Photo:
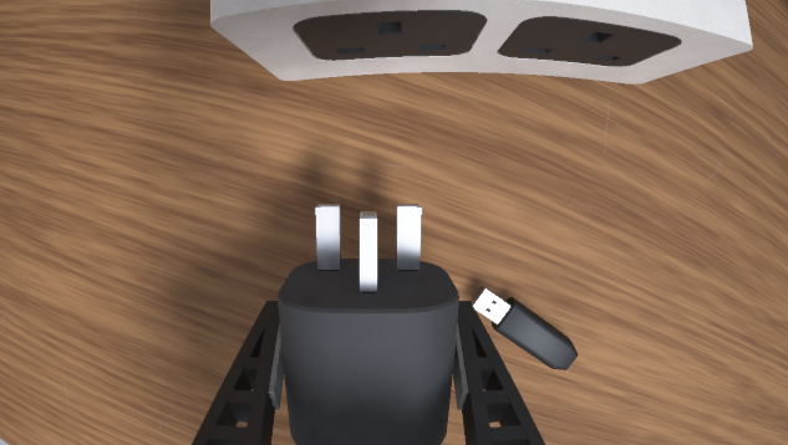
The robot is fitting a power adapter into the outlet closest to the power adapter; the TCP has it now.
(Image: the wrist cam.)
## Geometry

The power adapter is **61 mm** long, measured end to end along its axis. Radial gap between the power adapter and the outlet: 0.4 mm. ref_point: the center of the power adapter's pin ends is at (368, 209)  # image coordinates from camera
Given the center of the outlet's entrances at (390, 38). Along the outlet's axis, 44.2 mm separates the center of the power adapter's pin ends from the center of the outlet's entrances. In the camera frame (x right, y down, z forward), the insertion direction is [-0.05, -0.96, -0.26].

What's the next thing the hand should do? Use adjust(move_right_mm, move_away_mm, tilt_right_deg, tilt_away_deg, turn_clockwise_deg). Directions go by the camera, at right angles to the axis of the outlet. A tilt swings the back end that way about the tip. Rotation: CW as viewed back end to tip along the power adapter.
adjust(7.7, 0.9, 3, -4, -4)
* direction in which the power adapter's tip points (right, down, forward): [0.00, -0.94, -0.33]
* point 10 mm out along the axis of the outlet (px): (392, 74)
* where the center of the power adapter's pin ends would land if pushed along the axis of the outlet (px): (360, 38)
